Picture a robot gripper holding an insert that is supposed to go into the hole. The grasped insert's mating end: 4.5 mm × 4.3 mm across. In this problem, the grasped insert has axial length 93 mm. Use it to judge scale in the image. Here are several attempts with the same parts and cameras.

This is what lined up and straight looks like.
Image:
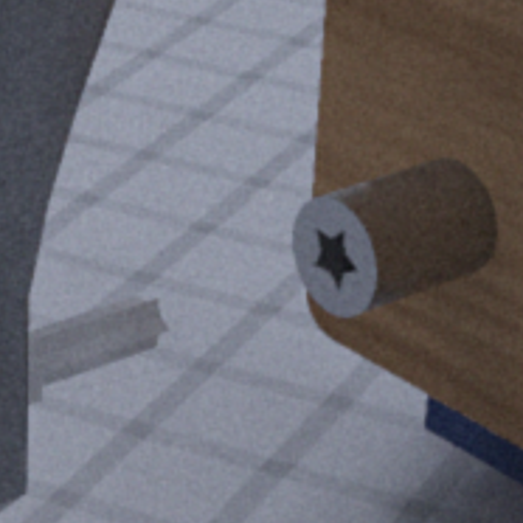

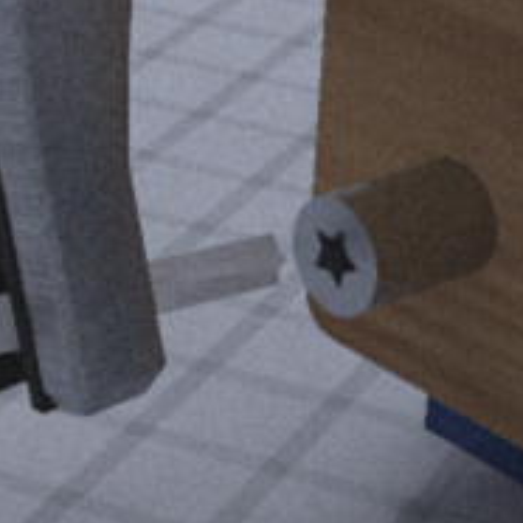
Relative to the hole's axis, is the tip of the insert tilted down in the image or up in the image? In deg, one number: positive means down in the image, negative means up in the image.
3.8
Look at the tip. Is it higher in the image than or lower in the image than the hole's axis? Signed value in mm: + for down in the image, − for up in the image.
-1.6
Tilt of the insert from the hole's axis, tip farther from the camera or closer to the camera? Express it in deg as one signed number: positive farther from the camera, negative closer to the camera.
2.4
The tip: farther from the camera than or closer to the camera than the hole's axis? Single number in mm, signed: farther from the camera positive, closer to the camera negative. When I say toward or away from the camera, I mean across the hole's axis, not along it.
2.6

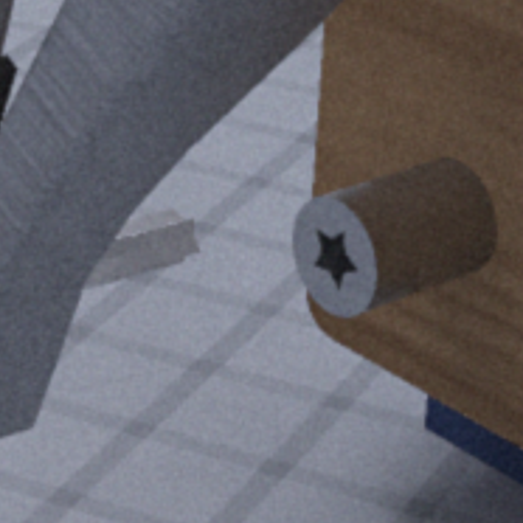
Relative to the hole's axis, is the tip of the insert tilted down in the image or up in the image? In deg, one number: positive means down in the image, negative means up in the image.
1.6
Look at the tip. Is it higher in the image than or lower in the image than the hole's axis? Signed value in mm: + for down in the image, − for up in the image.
-5.6
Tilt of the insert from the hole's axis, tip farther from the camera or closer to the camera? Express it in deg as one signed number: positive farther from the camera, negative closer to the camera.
-1.0
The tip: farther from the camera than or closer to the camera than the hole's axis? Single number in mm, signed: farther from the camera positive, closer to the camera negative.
-2.7

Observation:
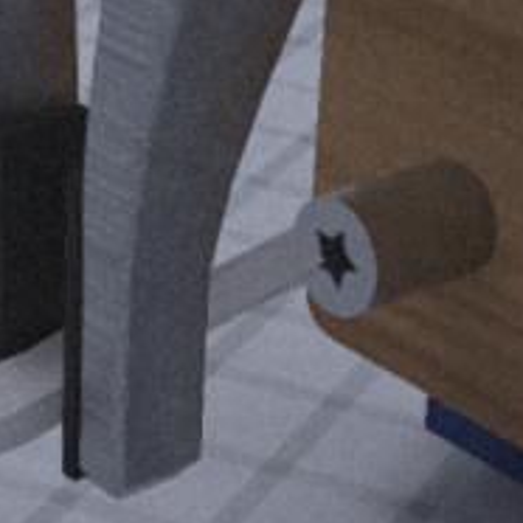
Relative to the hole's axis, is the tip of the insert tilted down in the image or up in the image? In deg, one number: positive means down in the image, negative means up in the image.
-8.1
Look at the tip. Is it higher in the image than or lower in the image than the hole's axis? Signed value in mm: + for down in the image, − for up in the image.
-1.3
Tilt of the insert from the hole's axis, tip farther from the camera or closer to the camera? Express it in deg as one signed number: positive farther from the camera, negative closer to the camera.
-18.1
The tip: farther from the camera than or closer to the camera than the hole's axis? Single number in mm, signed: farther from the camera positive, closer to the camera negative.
-5.6

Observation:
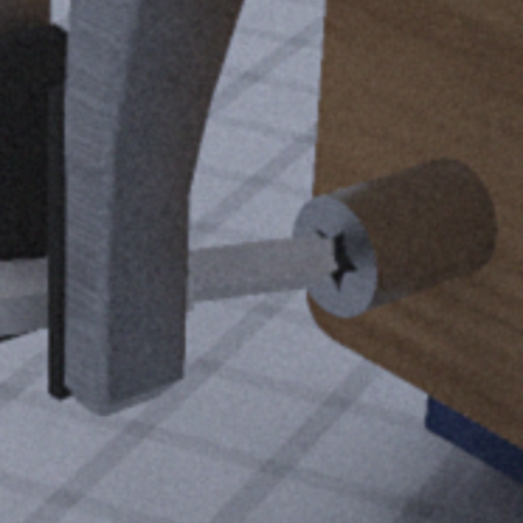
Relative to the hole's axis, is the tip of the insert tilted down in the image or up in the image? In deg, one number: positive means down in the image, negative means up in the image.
10.7
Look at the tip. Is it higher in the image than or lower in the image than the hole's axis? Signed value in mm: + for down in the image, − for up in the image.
-0.1
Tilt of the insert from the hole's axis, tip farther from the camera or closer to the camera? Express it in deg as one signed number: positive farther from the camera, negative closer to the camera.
-14.0
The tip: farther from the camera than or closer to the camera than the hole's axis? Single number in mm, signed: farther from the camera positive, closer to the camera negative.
-1.4
